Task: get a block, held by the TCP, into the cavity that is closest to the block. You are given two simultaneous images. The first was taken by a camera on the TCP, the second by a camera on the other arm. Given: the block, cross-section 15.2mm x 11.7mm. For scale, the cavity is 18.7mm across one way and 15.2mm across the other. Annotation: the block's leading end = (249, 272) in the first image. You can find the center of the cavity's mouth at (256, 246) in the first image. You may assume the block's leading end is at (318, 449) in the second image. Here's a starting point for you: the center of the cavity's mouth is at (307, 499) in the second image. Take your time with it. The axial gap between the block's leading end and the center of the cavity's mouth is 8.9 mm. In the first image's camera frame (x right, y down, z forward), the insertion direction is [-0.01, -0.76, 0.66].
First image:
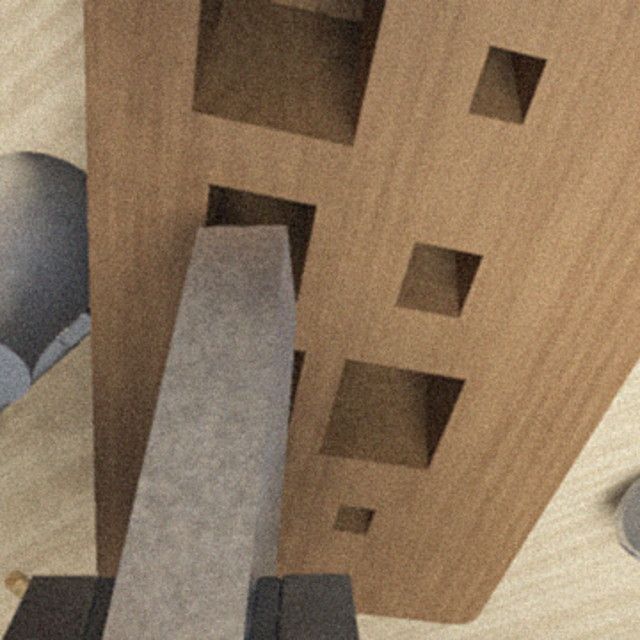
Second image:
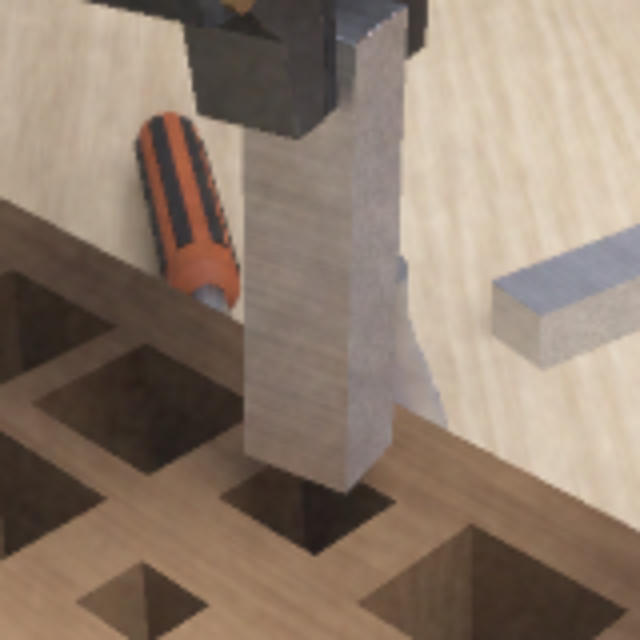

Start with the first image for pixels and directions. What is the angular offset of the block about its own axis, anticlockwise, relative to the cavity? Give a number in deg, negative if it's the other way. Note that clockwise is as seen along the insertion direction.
14

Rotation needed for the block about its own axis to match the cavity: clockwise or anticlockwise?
clockwise

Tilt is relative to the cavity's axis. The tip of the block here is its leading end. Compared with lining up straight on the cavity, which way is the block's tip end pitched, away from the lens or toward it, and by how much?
Away from the lens, 4°

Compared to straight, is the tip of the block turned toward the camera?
No

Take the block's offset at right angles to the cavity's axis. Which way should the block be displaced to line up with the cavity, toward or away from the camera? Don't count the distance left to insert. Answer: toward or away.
away

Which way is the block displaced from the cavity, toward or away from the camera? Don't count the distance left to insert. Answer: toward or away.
toward

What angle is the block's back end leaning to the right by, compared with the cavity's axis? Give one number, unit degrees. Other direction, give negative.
1
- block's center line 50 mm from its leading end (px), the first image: (206, 565)
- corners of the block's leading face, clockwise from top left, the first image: (198, 226), (286, 224), (296, 315), (215, 316)
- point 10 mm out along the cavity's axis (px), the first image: (248, 291)
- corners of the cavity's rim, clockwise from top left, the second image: (216, 497), (300, 446), (397, 501), (314, 556)
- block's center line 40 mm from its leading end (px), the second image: (322, 187)
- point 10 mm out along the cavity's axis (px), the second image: (304, 436)
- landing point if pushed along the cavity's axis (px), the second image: (321, 505)
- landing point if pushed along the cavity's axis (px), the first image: (256, 233)
